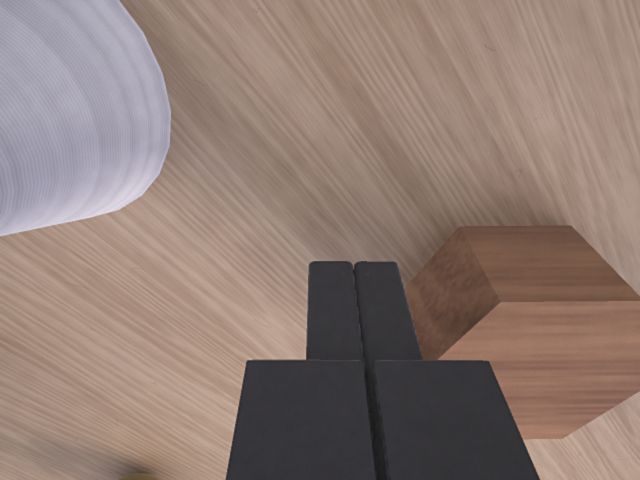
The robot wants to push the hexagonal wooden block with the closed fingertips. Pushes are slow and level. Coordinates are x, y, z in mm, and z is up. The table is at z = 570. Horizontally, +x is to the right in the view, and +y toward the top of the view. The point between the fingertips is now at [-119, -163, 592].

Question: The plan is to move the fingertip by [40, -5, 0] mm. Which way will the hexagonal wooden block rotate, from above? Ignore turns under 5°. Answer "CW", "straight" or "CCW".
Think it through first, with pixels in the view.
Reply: The push goes from [351, 284] to [488, 297].
In the view, it goes mostly right.
The center of mass is at [512, 334]. Projected to the push's height, it's at [517, 344].
The push's line passes above the center of mass.
Pushing right, above the center of mass, turns it clockwise.
Answer: CW

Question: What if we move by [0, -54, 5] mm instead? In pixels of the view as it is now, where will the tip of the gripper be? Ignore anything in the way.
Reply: [345, 415]
